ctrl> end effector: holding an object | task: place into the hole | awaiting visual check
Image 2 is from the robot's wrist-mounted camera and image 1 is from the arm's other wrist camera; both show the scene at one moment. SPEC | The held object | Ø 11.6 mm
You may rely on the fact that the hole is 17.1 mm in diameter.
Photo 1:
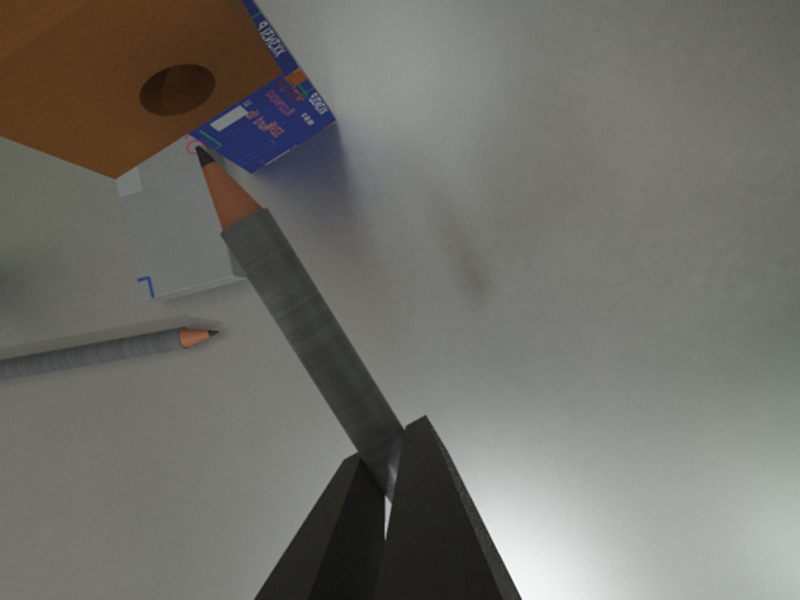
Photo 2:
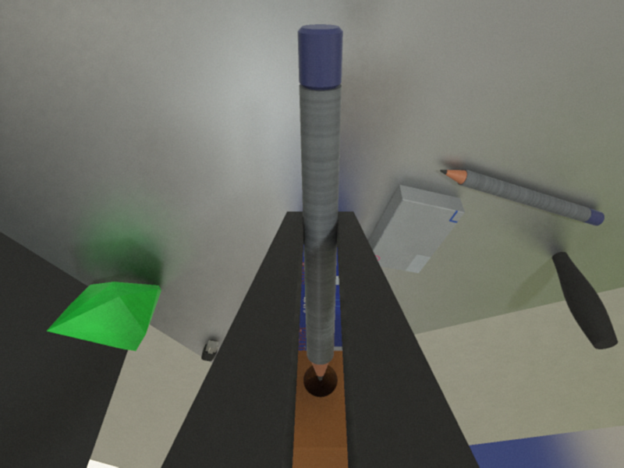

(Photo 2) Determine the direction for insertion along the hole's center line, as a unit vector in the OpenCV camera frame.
[0.00, 0.68, 0.73]
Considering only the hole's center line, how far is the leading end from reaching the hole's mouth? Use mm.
18 mm
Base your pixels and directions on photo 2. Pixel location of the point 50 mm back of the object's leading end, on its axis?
(320, 298)
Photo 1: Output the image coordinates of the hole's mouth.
(178, 91)
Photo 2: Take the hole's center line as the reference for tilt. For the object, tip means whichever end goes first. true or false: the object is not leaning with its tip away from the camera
true
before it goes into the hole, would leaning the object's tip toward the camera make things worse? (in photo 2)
yes
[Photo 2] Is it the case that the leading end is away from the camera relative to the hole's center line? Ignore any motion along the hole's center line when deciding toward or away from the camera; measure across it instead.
No
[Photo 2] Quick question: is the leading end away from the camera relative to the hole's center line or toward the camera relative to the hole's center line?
Toward
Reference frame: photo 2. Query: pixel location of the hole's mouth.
(320, 379)
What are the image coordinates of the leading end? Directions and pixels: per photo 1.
(197, 146)
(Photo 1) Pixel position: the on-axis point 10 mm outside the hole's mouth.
(198, 128)
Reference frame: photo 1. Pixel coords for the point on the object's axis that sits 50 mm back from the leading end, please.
(323, 348)
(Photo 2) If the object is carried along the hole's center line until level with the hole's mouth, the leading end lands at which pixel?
(320, 394)
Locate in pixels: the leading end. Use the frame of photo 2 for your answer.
(320, 379)
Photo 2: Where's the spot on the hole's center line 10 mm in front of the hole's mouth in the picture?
(320, 371)
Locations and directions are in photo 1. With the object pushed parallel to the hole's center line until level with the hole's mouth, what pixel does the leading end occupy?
(160, 76)
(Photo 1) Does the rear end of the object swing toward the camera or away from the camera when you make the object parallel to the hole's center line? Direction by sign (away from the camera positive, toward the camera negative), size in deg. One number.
-13
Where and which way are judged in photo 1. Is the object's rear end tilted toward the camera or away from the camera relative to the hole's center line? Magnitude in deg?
Away, 13°
